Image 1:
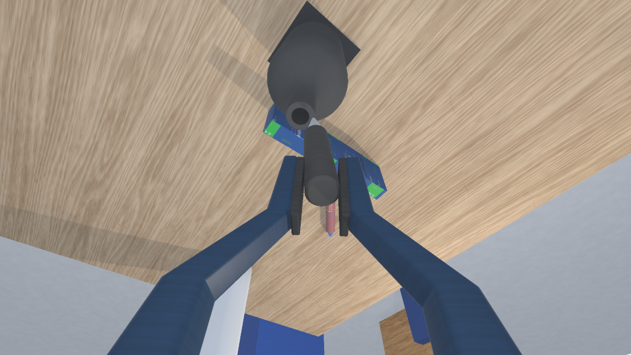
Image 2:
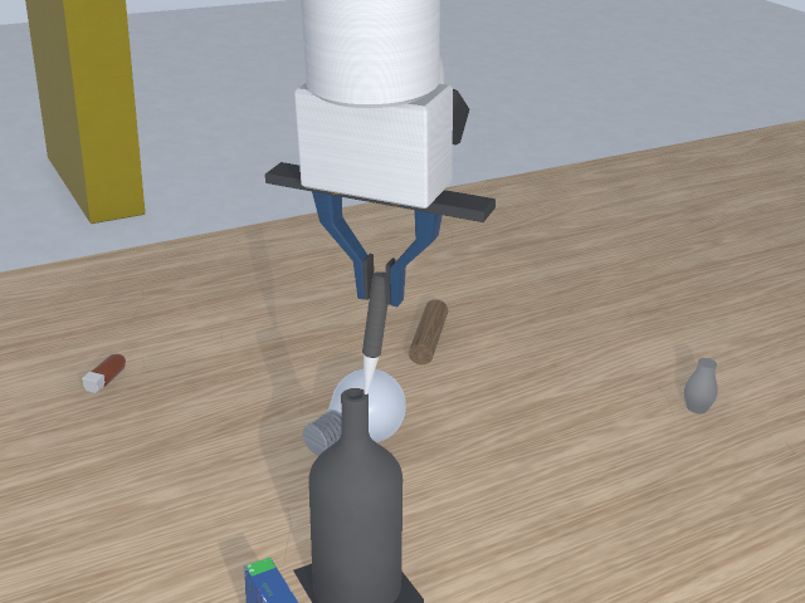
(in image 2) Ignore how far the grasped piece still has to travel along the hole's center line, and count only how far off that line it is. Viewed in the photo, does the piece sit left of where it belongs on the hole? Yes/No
No

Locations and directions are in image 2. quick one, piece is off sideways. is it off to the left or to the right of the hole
to the right

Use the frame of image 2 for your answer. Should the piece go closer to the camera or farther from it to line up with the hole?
Farther

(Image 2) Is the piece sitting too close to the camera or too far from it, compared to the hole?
Too close

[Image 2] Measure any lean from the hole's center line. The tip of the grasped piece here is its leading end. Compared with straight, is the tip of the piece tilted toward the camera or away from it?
The tip is tilted 4.4° toward the camera.

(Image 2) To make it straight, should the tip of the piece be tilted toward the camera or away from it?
The tip should be tilted 4.4° away from the camera.

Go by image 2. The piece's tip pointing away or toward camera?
toward

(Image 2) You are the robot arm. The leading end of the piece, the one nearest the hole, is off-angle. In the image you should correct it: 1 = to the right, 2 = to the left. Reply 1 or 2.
1
